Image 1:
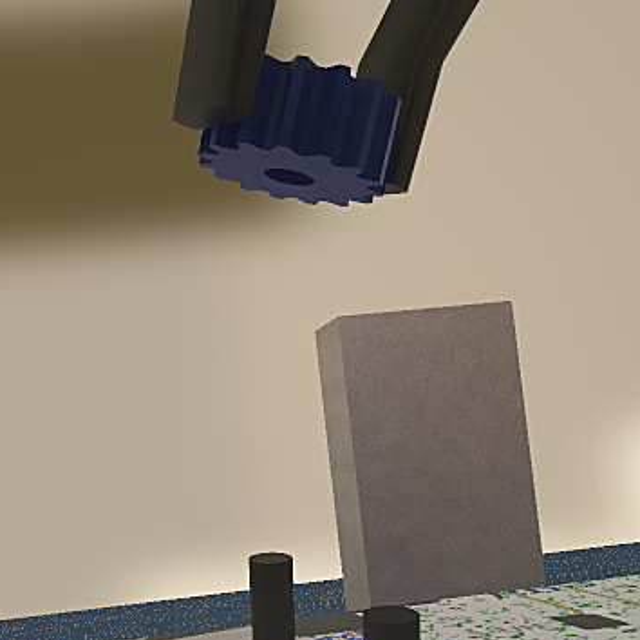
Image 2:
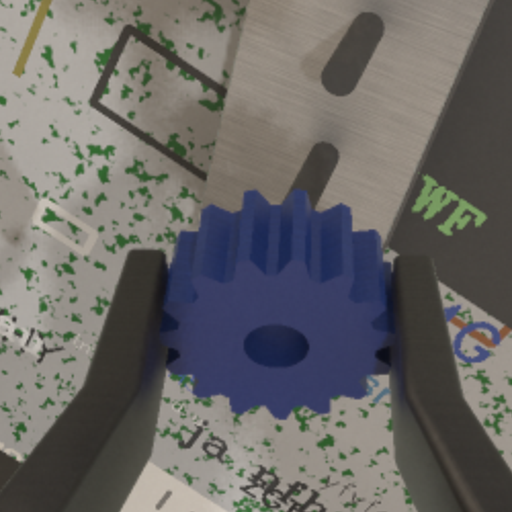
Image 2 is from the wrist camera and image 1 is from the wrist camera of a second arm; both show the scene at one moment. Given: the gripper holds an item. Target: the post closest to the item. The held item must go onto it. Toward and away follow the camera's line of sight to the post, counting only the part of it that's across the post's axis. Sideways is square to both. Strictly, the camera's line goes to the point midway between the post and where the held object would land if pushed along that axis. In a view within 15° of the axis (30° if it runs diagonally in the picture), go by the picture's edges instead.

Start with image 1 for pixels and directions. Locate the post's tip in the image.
(270, 557)
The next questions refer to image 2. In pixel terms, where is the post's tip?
(338, 79)
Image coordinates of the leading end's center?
(280, 275)
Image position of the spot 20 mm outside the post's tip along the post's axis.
(319, 113)
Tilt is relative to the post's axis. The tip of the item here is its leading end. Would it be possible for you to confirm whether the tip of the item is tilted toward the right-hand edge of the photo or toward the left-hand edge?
It is tilted toward the left-hand edge.
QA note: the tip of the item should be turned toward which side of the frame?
Right
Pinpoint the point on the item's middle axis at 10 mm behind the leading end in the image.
(277, 315)
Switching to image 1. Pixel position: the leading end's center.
(289, 177)
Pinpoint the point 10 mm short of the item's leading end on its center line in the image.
(299, 130)
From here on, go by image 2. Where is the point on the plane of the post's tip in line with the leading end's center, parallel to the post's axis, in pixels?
(372, 87)
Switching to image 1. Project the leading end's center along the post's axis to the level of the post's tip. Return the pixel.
(303, 551)
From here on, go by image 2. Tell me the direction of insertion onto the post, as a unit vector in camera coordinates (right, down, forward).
[0.29, -0.58, 0.76]
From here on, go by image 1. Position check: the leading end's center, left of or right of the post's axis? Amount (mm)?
7 mm right
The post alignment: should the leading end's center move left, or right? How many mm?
7 mm left
